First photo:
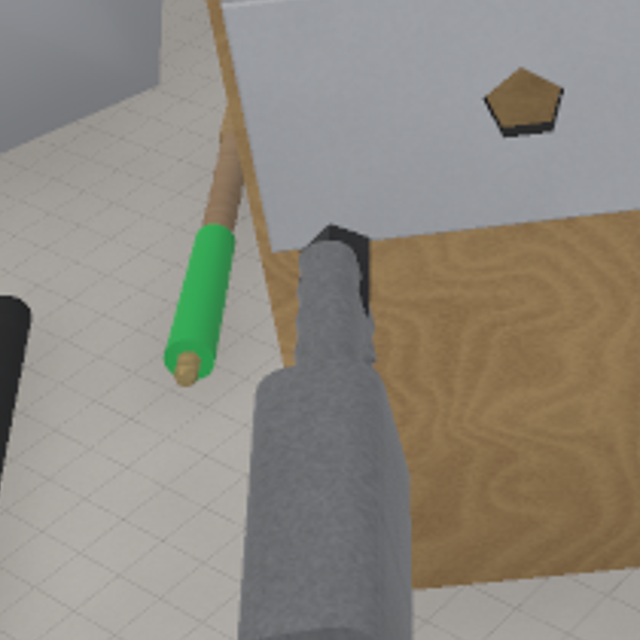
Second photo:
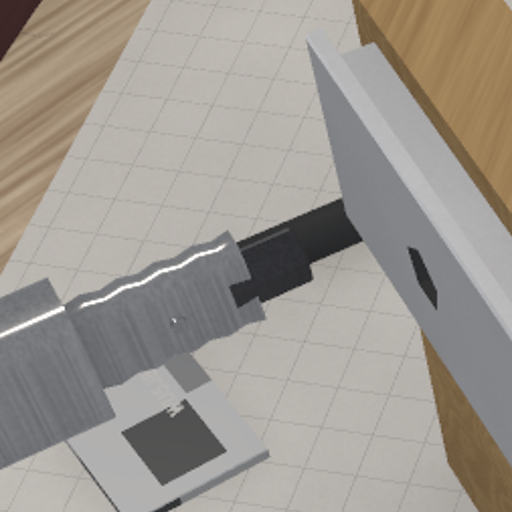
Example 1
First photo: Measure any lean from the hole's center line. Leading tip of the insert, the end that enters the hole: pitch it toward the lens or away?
Away
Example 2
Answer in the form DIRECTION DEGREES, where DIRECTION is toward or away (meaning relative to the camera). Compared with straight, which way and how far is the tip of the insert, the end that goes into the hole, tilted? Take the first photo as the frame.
toward 3.1
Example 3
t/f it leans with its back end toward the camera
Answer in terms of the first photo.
false
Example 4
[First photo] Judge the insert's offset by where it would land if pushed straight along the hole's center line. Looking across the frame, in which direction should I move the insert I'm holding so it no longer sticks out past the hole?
To the right.
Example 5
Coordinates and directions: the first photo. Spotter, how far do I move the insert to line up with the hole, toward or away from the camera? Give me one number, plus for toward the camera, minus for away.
+12.0 mm
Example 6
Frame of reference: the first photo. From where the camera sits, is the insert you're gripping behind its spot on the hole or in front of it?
Behind
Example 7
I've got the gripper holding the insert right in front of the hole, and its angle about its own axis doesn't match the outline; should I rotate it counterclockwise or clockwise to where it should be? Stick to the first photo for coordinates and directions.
Rotate it 4.3° clockwise.
